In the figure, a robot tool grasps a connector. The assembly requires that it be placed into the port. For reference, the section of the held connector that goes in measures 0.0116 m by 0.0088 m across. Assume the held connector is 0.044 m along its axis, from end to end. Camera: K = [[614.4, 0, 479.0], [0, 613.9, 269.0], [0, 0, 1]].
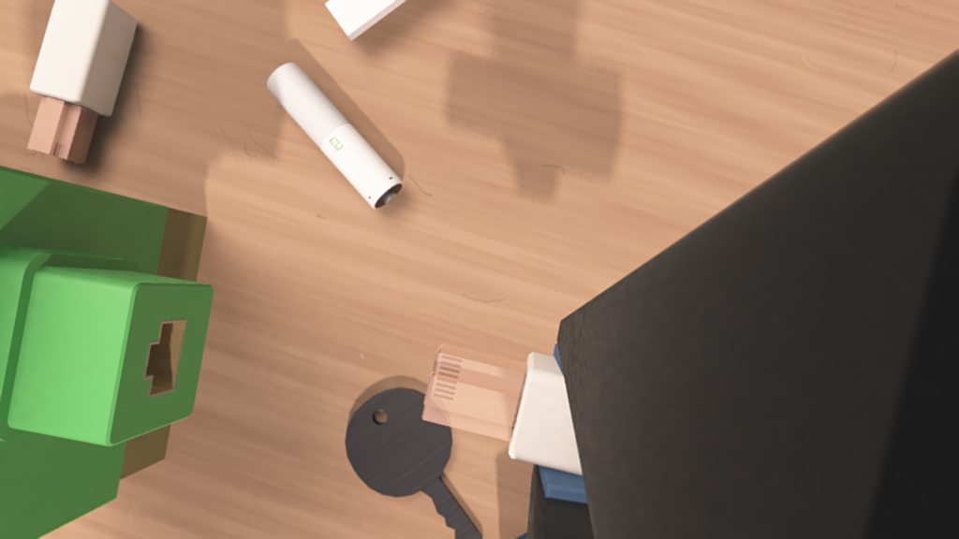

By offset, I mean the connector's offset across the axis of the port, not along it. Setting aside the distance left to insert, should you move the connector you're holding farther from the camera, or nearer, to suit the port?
Nearer

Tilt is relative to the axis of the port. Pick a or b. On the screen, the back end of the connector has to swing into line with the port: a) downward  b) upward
b

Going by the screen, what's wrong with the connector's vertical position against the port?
It's high

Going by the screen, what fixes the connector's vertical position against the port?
Bring it lower
